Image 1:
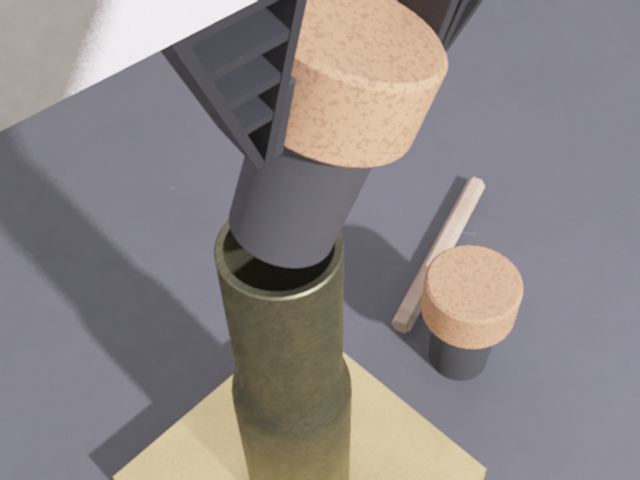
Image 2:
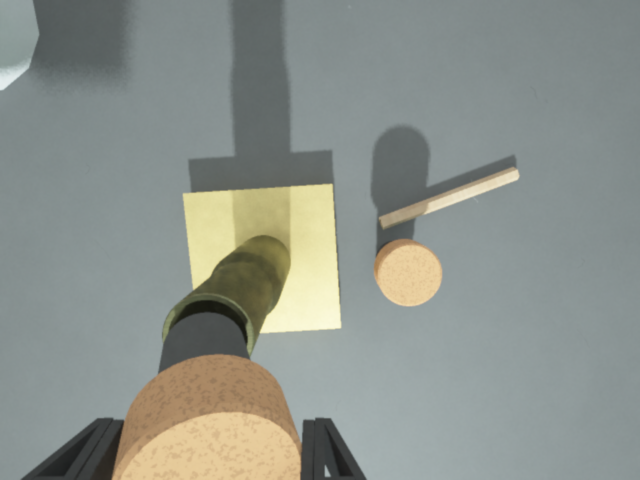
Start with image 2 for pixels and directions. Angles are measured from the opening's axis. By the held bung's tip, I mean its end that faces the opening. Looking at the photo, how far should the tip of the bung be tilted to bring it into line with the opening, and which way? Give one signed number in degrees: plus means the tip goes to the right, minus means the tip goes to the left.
18°
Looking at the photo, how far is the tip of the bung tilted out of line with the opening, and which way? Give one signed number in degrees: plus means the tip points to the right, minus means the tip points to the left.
-18°
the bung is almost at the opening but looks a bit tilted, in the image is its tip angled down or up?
its tip is angled up.
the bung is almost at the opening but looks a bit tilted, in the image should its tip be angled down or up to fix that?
its tip should be angled down.
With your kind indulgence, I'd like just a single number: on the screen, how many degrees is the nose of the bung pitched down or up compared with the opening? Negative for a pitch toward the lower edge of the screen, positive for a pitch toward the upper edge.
+8°
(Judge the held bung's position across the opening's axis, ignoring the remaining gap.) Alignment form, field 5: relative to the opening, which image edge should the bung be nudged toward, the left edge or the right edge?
Left edge
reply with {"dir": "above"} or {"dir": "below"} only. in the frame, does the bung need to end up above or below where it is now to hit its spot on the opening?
{"dir": "above"}
